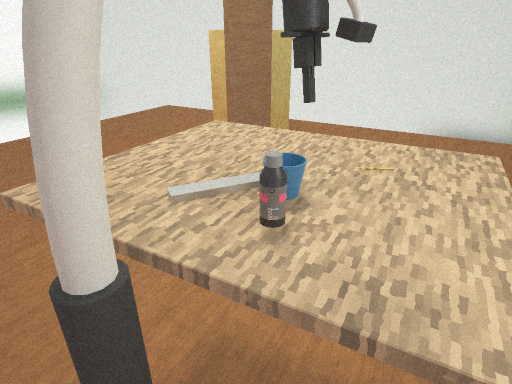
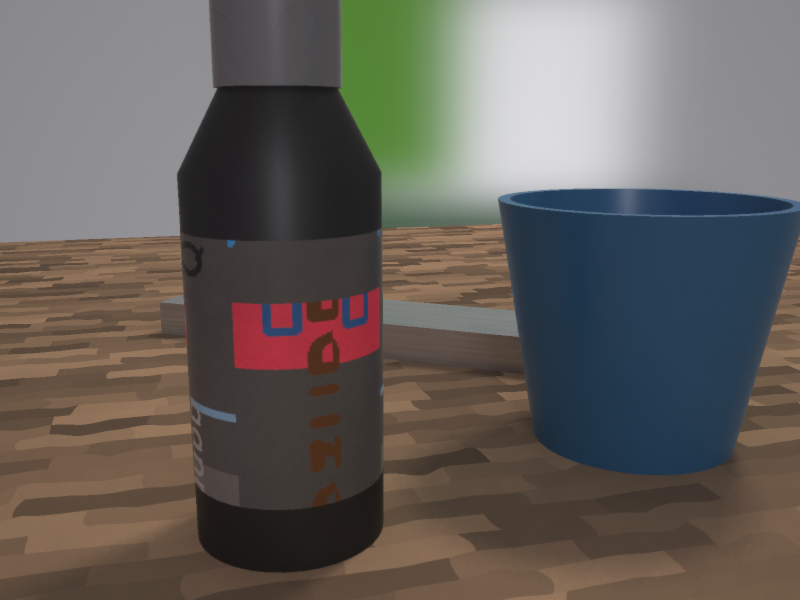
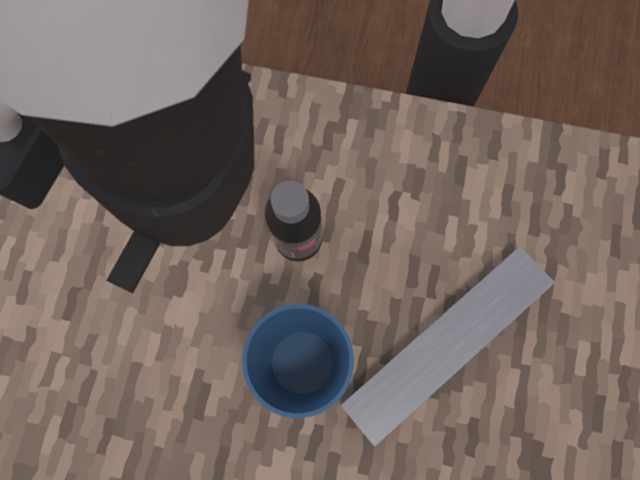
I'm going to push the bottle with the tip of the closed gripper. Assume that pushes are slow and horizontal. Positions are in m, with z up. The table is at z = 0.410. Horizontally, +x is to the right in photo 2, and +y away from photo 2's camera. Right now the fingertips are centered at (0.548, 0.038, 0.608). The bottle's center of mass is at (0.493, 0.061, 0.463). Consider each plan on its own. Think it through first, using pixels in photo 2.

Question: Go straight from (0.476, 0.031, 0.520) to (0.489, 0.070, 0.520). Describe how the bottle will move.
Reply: Center of mass: (285, 313)
Path: (155, 48) to (262, 63)
The push is 0.110 m up, and the edge of the base is 0.023 m past the center of mass.
Tipping takes table friction over about 0.2, and most tables have more.
Answer: It starts to tip over.

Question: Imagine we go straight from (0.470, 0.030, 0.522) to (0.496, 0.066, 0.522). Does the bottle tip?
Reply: Center of mass: (285, 313)
Path: (123, 35) to (292, 51)
The push is 0.112 m up, and the edge of the base is 0.023 m past the center of mass.
Tipping takes table friction over about 0.2, and most tables have more.
Answer: Yes
